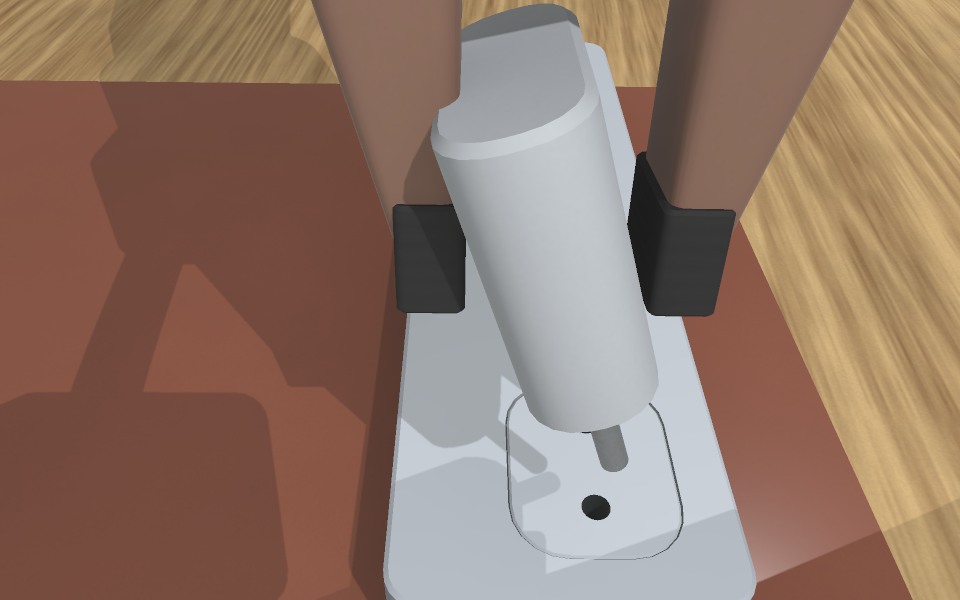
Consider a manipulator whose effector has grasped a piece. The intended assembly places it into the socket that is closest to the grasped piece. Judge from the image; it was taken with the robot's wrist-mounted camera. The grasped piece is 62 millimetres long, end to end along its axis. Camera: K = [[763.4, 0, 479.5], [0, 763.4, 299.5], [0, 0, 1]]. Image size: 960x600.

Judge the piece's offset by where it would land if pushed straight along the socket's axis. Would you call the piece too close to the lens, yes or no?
Yes
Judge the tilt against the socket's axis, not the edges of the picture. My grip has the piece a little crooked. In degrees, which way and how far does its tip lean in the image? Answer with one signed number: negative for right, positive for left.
-18.5°
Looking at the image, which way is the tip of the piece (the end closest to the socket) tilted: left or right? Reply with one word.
right
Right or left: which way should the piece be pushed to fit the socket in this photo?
It should be pushed to the left.
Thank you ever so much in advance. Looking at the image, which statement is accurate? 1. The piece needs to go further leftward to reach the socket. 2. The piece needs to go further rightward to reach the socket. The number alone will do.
1
